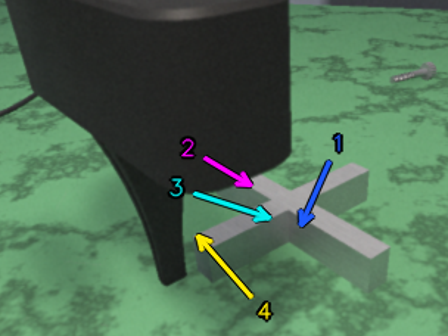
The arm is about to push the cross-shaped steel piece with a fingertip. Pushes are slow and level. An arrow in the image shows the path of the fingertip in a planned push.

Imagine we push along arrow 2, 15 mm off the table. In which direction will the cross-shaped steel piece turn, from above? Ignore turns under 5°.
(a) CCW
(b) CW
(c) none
c
